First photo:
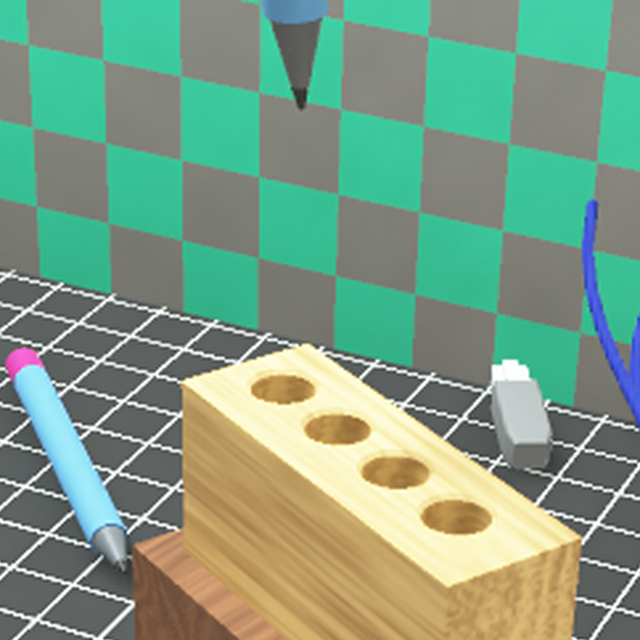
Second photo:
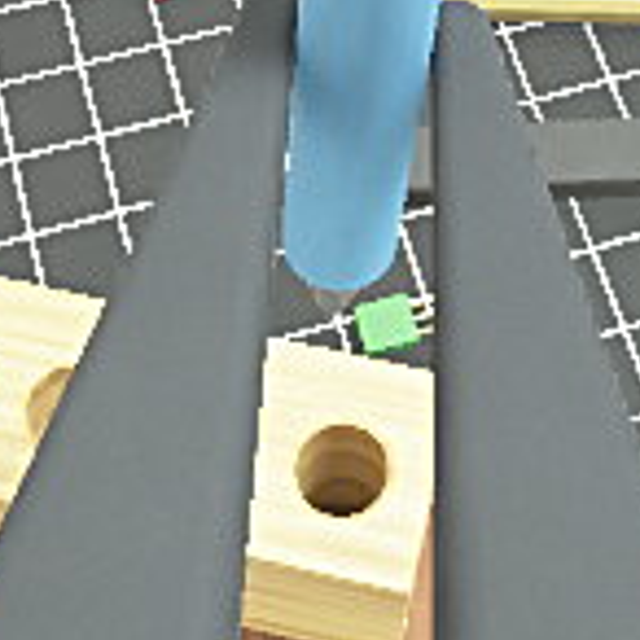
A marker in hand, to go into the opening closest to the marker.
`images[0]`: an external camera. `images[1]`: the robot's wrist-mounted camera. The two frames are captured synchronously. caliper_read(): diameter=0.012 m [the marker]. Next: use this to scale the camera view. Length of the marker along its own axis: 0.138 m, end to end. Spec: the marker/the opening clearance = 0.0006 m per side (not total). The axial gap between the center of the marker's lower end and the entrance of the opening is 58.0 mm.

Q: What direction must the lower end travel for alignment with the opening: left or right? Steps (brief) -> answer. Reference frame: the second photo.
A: Lower end at (329, 316), opening at (341, 467)
Gap along the axis ≈ 58.0 mm
Pushed straight in, it lands at (326, 478)
Its miss has a component of 15.3 px left
Scale that way ≈ 7.28 px/mm
Offset = 15.3 / 7.28 = 2.1 mm
=> Right
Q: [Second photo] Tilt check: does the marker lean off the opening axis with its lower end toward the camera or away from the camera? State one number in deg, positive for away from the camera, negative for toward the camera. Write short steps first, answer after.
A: If it were straight, the marker would be seen about 22° from end-on
It's seen about 26° from end-on
Its rear end leans 26 - 22 = 4° away from the camera, so its lower end points toward the camera
=> -4
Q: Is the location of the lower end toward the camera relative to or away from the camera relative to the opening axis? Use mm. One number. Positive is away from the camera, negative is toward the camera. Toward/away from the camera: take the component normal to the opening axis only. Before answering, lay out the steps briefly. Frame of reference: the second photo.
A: The second photo: lower end at (329, 316), opening at (341, 467)
The first photo: lower end at (301, 108), opening at (283, 386)
Let g be the gap along the axis, d the offset away from the second photo's camera, and s the offset to the right in the second photo
s ≈ -2.1 mm
In the second photo it looks 16.2 mm out along the axis: 0.31 g + 0.95 d + 0.01 s = 16.2
In the first photo it looks 50.9 mm out along the axis: 0.88 g - 0.34 d + 0.33 s = 50.9
Solving: g = 57.9 mm, d = -1.8 mm
=> -1.8
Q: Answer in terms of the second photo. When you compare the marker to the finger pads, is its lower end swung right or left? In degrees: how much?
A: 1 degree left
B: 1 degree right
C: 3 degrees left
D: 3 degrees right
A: C
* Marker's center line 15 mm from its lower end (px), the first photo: (296, 29)
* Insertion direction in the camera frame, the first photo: [-0.02, 0.80, 0.60]
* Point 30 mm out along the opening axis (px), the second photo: (345, 391)
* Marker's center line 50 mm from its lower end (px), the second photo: (359, 75)
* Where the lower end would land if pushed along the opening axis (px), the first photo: (296, 387)
